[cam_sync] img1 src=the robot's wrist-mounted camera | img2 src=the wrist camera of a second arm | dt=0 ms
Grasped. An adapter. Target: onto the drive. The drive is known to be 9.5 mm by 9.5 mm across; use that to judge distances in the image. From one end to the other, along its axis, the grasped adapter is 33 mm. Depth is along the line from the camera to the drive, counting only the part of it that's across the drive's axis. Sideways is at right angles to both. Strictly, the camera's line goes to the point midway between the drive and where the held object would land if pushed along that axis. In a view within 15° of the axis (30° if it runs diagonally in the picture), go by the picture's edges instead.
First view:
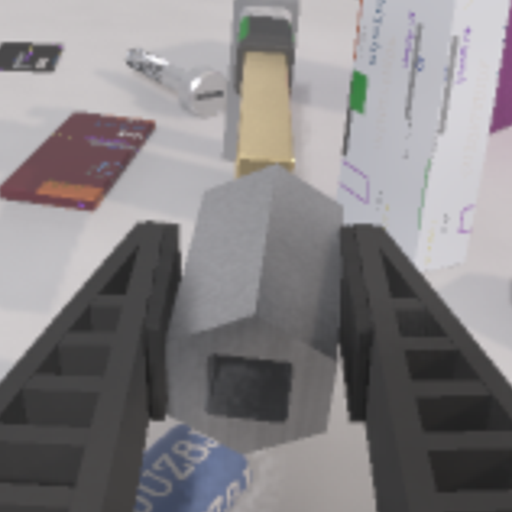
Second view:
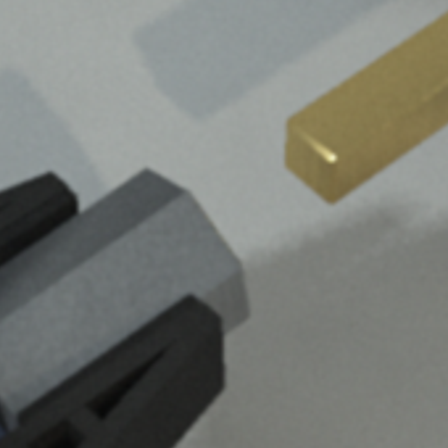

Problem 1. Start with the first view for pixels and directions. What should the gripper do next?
Swing the adapter's rear end 5 degrees right and 8 degrees towards the camera, pivoting on its leading end. Move the adapter 1.1 mm left and 1.1 mm away from the camera. Then guide it straight on.
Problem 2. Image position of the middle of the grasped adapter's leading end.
[270, 230]
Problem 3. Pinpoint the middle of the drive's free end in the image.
[263, 184]
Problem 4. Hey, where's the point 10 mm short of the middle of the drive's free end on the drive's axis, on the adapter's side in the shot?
[263, 210]
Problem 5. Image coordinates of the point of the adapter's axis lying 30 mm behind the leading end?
[250, 371]
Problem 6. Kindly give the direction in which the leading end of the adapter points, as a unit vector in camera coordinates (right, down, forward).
[0.08, -0.54, 0.84]
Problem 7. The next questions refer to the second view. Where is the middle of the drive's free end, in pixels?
[307, 164]
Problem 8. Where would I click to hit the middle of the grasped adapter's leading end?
[199, 240]
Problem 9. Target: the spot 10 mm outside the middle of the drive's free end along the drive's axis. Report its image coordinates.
[250, 203]
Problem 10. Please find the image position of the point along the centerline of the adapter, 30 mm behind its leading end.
[4, 379]
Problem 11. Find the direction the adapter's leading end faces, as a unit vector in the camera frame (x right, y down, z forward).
[0.80, -0.52, 0.31]
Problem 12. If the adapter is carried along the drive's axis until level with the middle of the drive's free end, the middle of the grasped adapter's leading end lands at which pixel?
[312, 162]
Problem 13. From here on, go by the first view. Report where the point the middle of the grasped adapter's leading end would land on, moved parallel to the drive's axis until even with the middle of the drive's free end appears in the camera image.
[270, 178]
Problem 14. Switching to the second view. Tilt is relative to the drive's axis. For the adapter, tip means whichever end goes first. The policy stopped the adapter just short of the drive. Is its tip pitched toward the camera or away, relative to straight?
Its tip is pitched toward the camera.
